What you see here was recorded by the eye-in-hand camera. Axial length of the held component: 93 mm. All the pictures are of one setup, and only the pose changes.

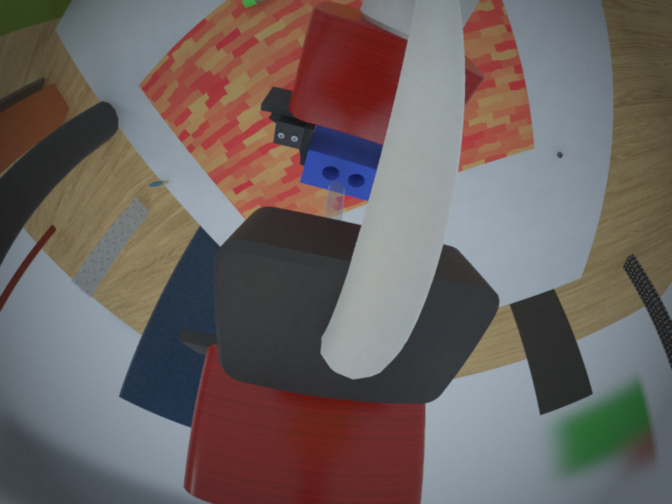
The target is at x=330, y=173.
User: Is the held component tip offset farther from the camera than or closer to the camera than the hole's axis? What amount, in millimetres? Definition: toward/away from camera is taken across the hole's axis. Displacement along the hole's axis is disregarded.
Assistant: 5 mm farther
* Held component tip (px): x=336, y=187
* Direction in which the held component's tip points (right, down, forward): [0.08, -0.81, 0.58]

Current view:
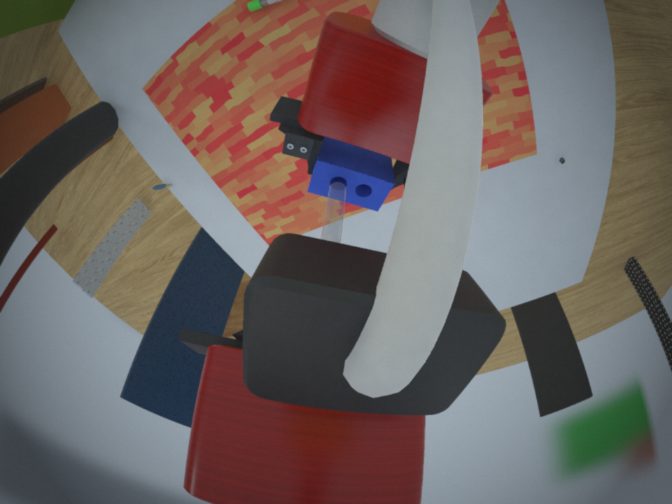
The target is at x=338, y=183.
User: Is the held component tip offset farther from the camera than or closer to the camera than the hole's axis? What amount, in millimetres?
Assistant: 0 mm
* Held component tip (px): x=338, y=187
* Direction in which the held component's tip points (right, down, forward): [0.09, -0.80, 0.59]

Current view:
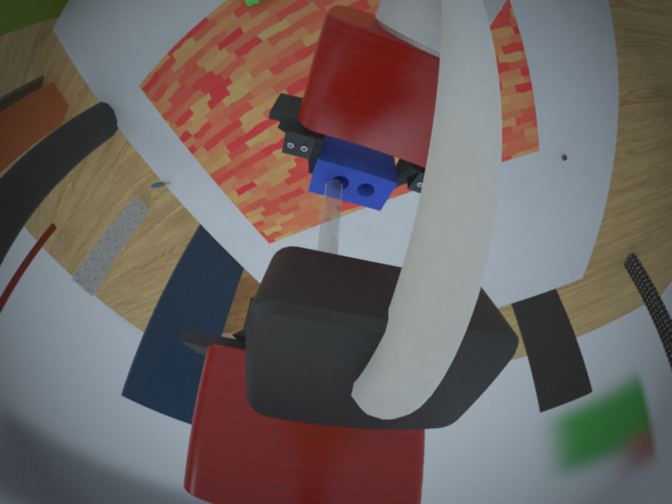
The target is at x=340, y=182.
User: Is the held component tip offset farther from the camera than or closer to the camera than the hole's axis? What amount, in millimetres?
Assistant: 2 mm farther
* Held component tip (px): x=334, y=185
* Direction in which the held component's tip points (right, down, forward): [0.06, -0.83, 0.56]

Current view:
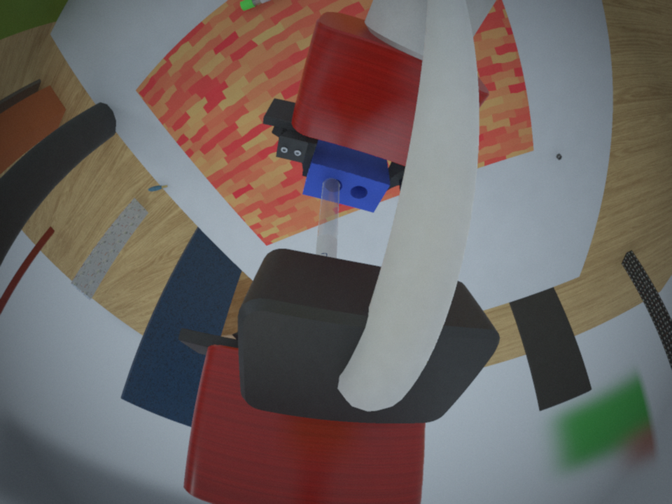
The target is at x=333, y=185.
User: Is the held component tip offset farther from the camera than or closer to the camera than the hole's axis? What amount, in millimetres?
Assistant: 3 mm closer
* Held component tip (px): x=331, y=183
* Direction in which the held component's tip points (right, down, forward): [0.04, -0.84, 0.55]

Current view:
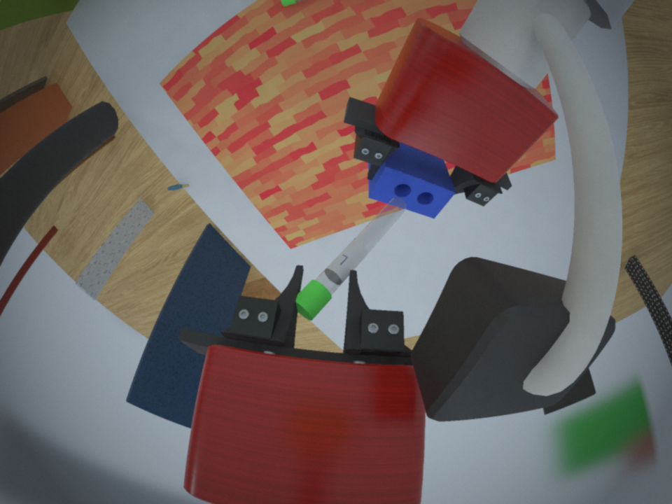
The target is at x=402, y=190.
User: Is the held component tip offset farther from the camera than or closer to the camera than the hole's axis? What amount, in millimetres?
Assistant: 1 mm farther
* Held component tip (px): x=399, y=204
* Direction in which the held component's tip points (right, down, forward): [0.61, -0.63, 0.47]

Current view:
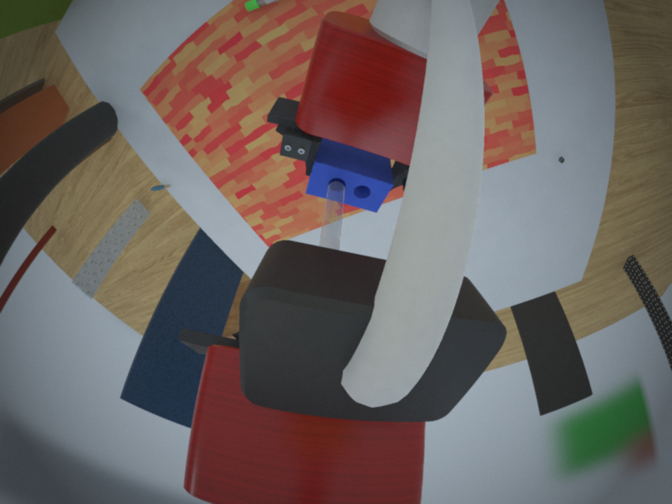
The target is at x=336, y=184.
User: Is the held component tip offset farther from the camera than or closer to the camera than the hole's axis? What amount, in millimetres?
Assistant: 0 mm
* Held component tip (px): x=336, y=187
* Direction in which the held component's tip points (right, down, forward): [0.08, -0.81, 0.58]

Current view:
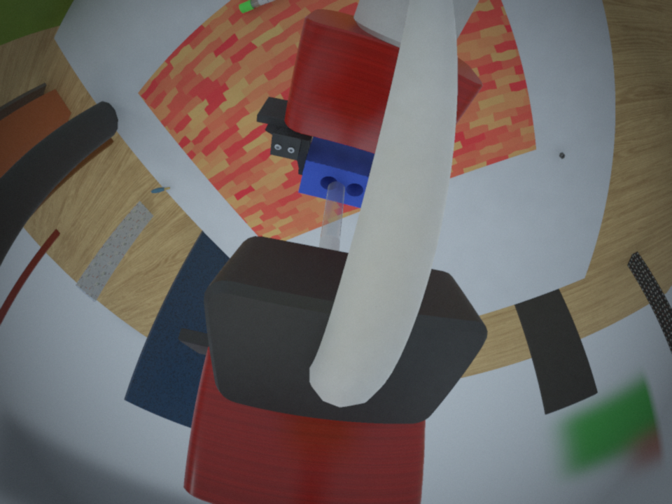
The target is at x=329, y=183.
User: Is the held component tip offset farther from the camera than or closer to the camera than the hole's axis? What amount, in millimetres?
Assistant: 1 mm farther
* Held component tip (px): x=336, y=187
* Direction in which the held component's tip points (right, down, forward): [0.08, -0.81, 0.58]
